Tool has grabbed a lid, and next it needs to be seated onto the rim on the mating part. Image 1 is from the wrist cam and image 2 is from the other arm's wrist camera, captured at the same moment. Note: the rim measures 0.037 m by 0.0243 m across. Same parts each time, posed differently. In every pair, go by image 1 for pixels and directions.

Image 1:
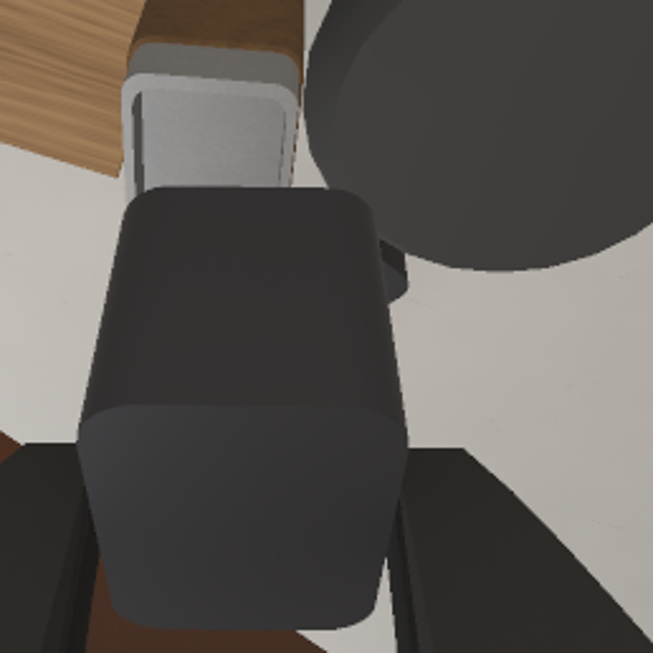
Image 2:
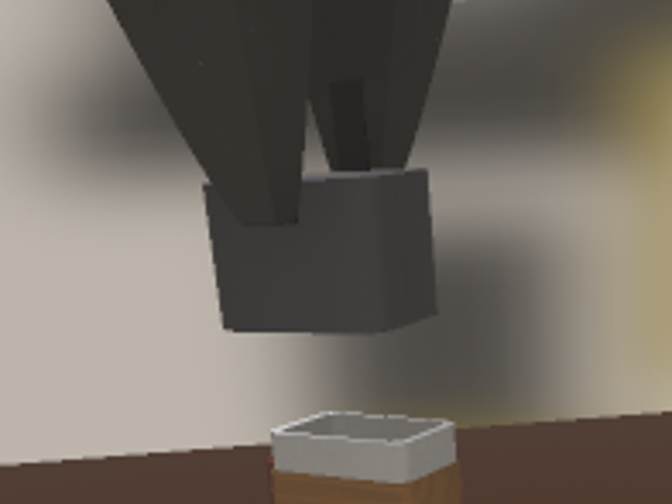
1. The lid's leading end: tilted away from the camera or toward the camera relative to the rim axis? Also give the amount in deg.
toward, 0.4°
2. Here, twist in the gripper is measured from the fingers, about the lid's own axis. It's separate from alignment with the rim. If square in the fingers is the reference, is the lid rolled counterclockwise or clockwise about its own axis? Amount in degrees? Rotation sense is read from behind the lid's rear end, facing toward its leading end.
0.0°
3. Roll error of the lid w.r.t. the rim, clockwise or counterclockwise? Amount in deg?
counterclockwise, 3.1°
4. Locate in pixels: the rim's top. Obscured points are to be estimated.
(206, 187)

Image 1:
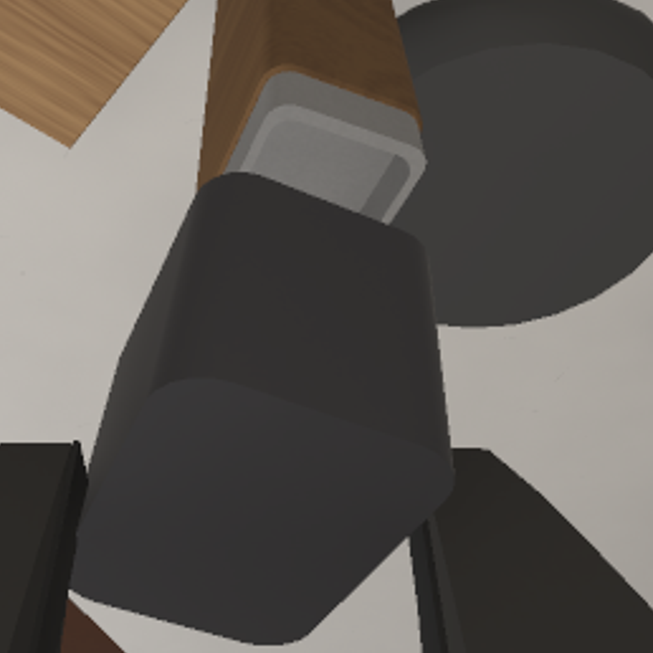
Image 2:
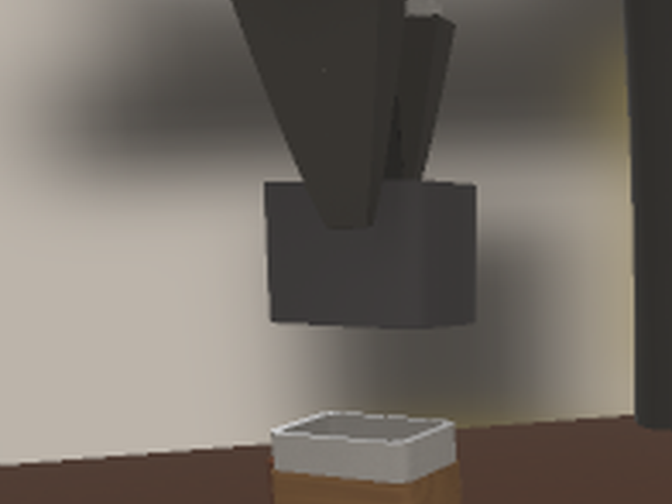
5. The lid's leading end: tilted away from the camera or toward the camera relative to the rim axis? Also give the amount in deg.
away, 2.1°
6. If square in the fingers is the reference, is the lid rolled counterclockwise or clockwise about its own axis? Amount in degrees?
clockwise, 21.9°
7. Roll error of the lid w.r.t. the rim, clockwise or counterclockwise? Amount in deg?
clockwise, 0.6°
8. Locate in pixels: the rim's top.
(302, 222)

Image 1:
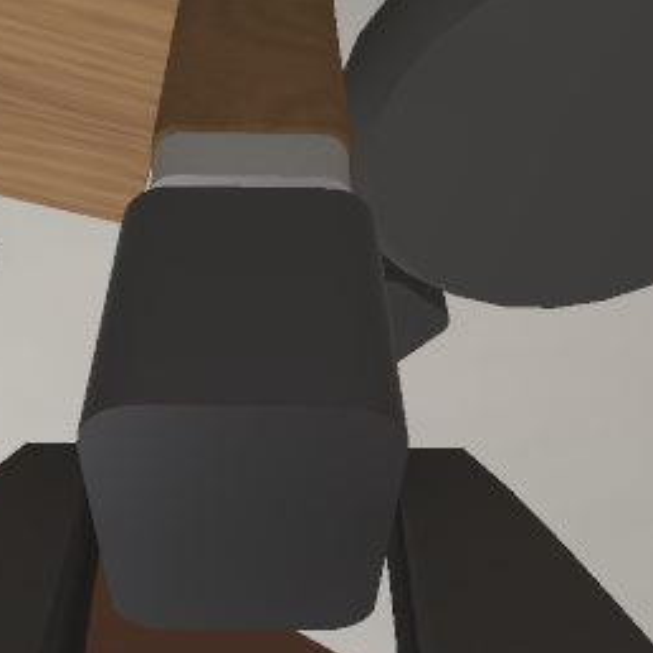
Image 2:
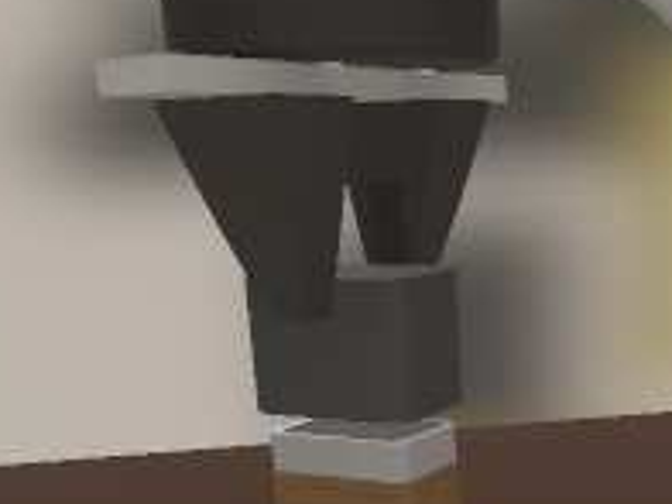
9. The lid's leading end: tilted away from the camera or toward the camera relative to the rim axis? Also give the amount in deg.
0.0°
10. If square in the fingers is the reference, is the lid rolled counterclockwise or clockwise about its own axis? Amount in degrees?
0.0°
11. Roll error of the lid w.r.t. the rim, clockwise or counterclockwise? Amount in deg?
0.0°
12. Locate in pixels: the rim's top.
(250, 289)

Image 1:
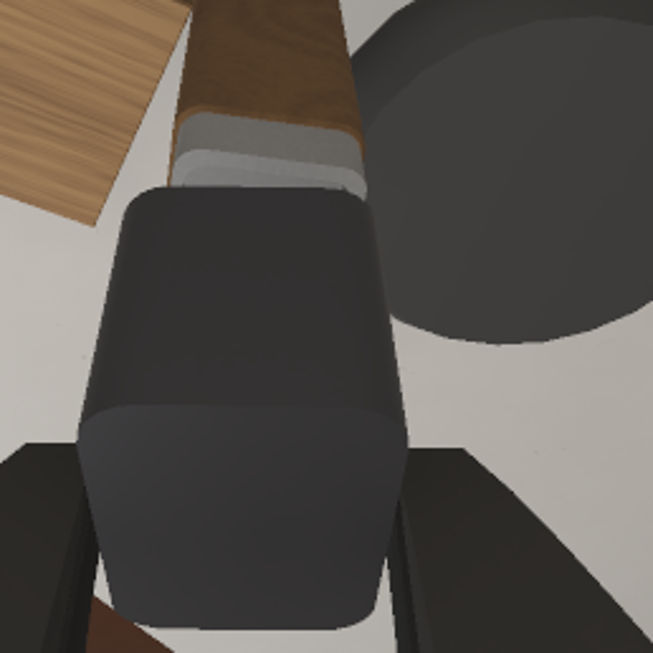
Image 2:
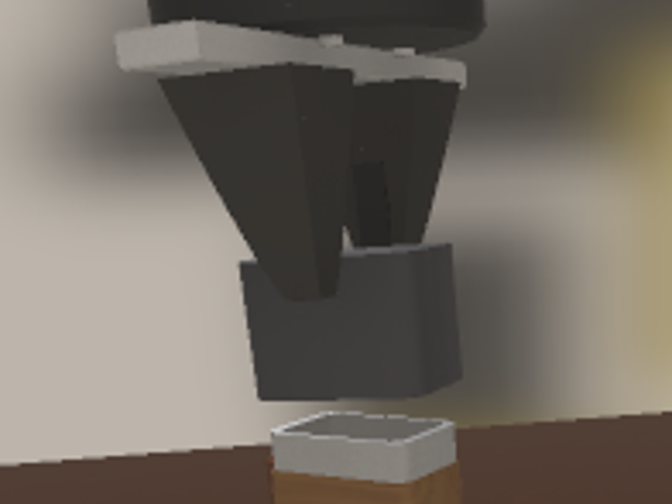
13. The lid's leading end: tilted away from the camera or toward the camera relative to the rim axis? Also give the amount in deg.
toward, 2.9°
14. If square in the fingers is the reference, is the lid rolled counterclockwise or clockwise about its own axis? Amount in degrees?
0.0°
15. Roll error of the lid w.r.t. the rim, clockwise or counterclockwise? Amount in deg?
counterclockwise, 8.2°
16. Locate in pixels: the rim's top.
(252, 272)

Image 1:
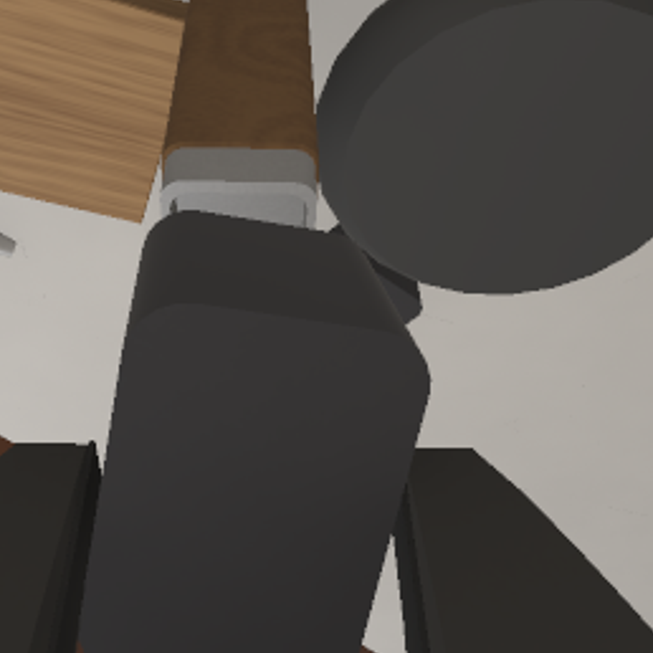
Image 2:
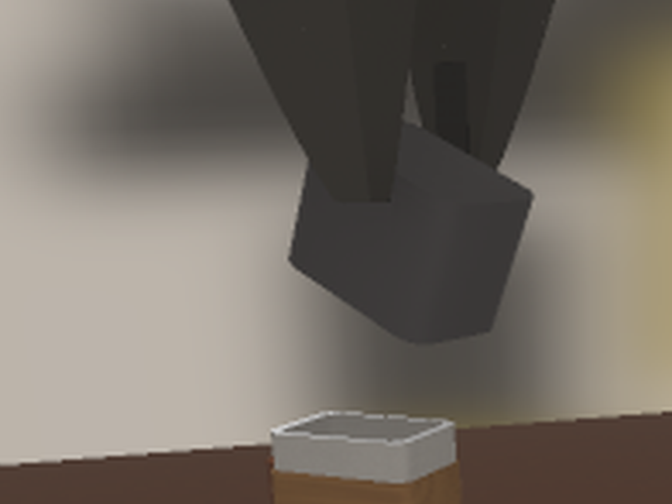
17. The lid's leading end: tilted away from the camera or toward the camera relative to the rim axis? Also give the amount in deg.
away, 23.6°
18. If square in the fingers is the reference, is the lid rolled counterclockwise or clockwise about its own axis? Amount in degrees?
clockwise, 10.0°
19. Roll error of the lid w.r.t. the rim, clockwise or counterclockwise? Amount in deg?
clockwise, 10.9°
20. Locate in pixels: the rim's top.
(239, 269)

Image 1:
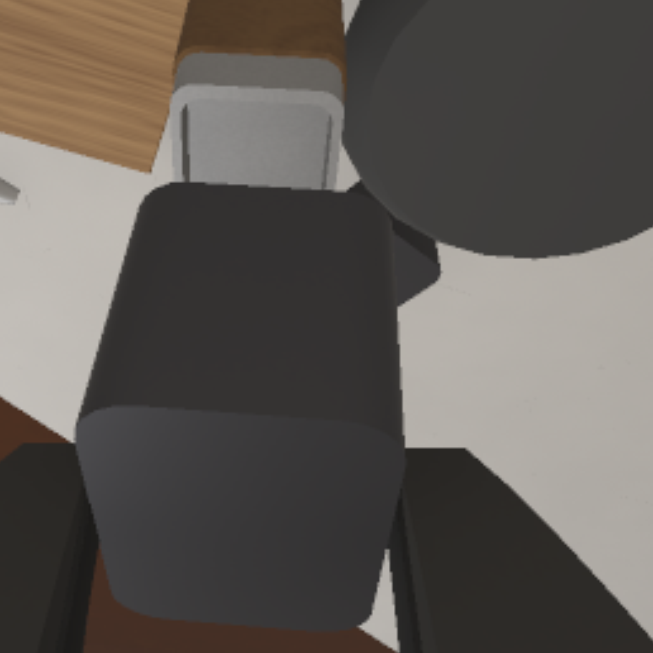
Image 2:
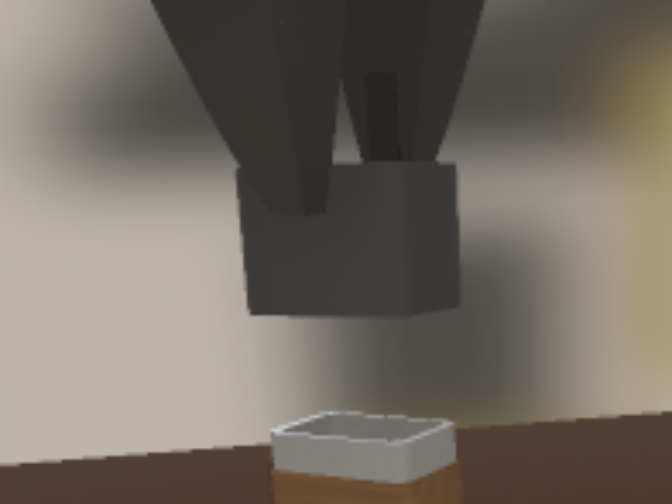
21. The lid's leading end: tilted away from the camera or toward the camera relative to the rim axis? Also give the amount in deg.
toward, 0.9°
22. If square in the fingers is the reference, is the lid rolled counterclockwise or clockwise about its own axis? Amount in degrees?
counterclockwise, 0.1°
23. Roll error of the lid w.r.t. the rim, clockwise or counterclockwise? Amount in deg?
counterclockwise, 1.2°
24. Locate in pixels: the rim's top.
(254, 192)
